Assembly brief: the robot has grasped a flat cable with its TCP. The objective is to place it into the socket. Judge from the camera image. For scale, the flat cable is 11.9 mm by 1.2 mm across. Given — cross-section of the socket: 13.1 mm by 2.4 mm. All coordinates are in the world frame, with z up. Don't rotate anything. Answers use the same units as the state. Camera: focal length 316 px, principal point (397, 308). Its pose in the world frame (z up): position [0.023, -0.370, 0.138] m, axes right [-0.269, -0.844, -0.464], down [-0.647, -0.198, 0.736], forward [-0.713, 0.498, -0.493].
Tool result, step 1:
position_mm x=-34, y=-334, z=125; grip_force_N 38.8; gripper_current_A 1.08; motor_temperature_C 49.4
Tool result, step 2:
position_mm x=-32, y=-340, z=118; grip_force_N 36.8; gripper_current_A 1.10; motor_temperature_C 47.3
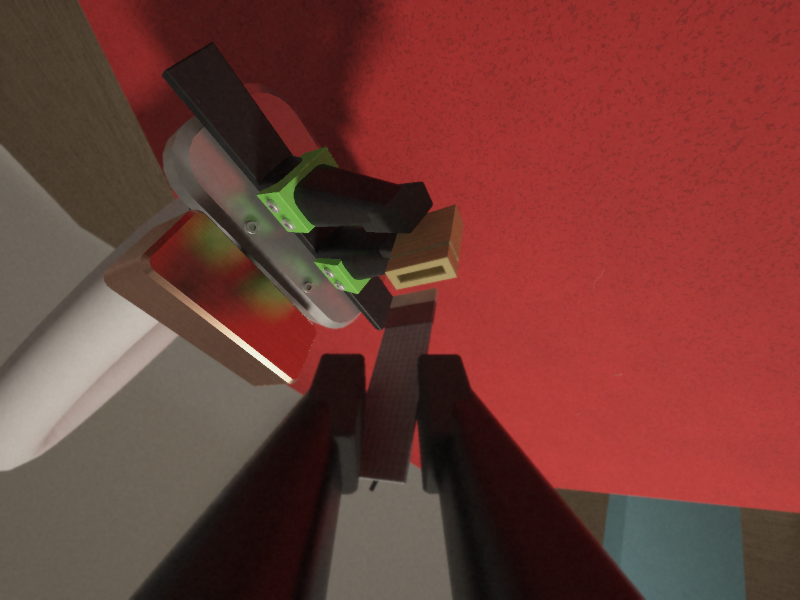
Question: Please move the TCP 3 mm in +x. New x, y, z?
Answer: x=-29, y=-340, z=118
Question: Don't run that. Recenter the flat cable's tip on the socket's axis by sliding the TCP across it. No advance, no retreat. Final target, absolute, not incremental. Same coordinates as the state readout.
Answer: x=-32, y=-340, z=118
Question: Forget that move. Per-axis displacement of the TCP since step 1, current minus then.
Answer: x=2, y=-6, z=-7
